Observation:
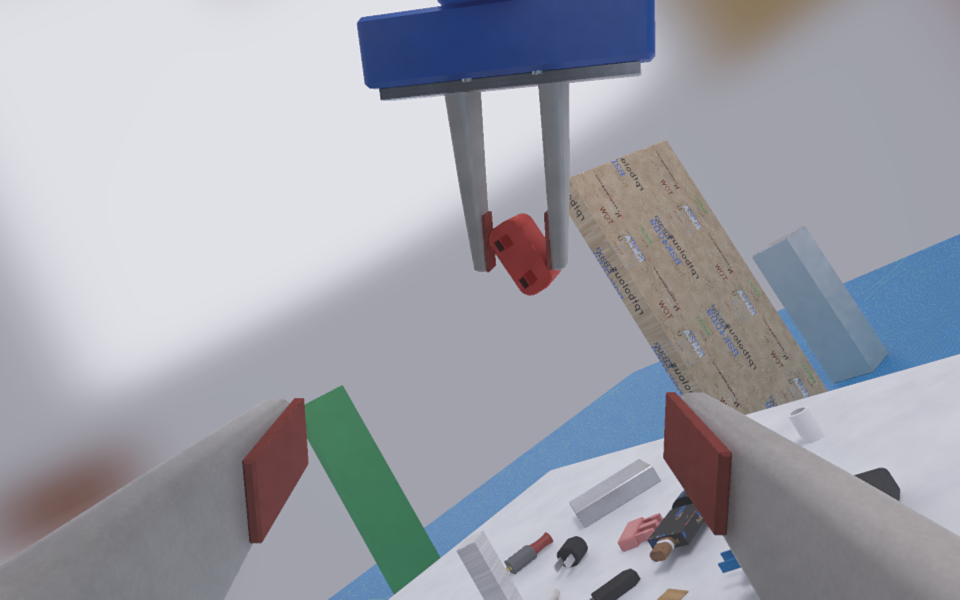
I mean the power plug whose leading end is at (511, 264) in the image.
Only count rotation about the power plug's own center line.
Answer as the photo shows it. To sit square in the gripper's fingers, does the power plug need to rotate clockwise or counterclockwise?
Clockwise
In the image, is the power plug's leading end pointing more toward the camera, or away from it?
Toward
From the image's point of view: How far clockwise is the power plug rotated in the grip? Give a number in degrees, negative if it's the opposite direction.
-31
